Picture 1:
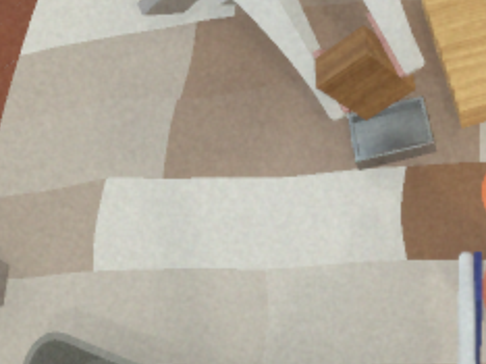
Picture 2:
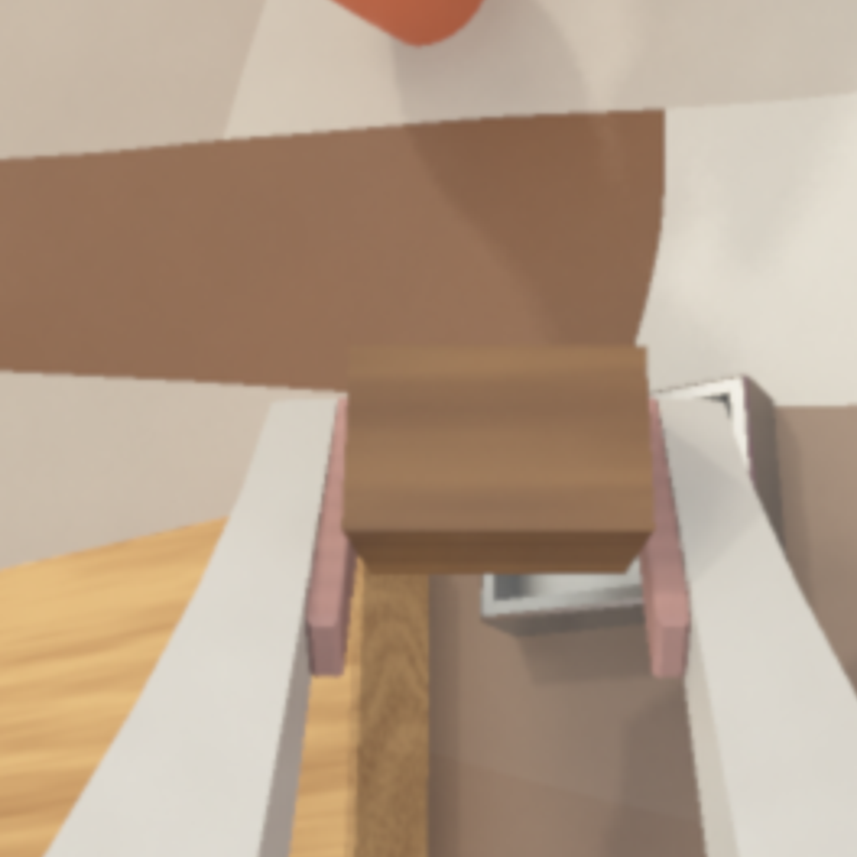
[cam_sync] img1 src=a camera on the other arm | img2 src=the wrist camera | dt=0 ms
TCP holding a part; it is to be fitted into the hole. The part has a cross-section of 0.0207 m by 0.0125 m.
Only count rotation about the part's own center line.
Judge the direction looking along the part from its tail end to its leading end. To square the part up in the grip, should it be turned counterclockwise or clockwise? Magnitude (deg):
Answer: 0 degrees

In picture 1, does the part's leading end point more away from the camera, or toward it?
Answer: Away
